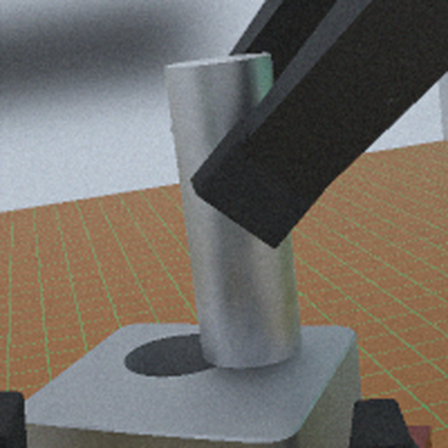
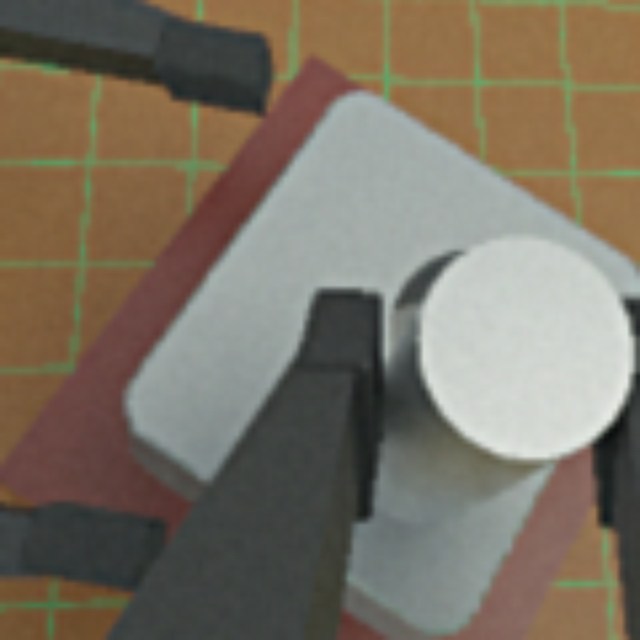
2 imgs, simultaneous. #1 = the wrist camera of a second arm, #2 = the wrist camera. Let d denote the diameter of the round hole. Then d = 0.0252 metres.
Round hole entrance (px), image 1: [179, 354]
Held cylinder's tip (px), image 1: [252, 348]
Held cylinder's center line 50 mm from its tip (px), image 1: [224, 120]
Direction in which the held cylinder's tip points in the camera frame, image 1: [0.13, 0.98, 0.18]
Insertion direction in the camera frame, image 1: [0.13, 0.98, 0.18]
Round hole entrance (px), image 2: [473, 334]
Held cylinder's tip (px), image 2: [427, 441]
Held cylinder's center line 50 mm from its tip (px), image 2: [501, 369]
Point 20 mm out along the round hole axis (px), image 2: [502, 300]
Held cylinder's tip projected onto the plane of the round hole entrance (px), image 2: [425, 442]
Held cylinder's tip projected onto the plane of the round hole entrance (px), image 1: [253, 353]
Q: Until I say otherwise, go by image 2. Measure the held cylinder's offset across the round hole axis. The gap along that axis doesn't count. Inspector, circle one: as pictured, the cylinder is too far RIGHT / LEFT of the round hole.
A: Left
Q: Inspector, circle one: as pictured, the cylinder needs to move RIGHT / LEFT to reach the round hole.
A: Right
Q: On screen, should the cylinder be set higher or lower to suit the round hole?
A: higher
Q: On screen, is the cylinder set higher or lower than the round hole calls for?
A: lower
